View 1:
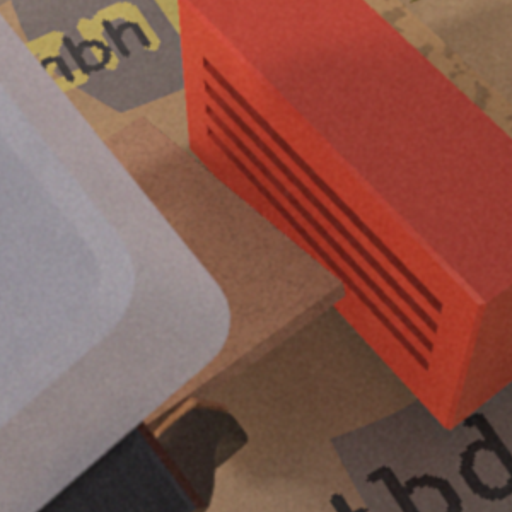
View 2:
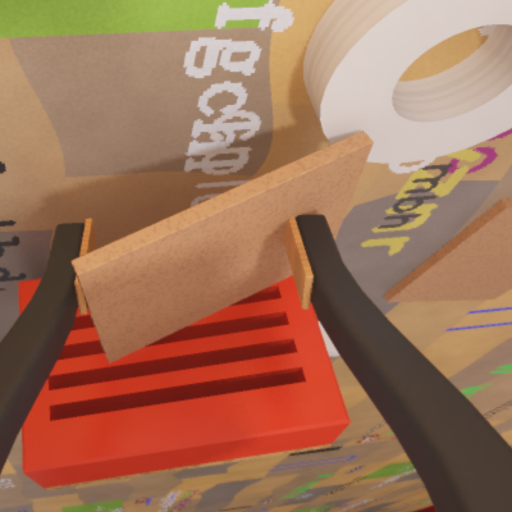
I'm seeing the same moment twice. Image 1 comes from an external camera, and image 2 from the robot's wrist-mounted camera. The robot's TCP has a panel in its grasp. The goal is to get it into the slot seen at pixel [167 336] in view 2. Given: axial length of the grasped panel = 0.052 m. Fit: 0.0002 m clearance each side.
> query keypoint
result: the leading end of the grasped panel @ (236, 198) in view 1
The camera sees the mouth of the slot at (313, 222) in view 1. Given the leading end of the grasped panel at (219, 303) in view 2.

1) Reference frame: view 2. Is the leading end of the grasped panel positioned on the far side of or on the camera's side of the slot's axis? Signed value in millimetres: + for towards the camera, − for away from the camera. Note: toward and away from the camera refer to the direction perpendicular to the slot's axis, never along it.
-7
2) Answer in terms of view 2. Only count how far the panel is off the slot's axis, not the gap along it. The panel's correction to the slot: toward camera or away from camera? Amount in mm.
Toward camera, 7 mm.
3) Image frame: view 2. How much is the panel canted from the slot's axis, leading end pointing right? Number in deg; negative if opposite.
0
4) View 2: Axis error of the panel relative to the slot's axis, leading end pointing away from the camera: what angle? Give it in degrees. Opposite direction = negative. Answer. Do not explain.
0
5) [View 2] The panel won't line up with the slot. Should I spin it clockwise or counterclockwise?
Spin it 18° clockwise.
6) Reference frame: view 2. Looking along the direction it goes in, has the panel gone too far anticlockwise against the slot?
Yes
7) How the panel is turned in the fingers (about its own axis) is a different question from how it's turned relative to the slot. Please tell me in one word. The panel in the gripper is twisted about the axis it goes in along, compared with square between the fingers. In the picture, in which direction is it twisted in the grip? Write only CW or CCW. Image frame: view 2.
CCW
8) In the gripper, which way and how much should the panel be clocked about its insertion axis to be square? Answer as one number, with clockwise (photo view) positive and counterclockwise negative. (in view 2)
25°
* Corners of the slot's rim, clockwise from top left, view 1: (205, 102), (433, 344), (431, 353), (206, 113)
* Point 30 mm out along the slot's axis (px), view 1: (187, 309)
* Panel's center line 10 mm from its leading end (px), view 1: (196, 226)
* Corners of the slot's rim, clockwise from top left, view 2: (46, 348), (285, 311), (289, 324), (47, 361)
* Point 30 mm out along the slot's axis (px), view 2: (162, 291)
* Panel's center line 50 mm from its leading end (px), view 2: (227, 205)
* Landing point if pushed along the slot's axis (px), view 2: (218, 313)
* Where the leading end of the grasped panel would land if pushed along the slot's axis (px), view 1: (263, 180)
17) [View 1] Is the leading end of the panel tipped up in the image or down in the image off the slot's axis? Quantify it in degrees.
0°
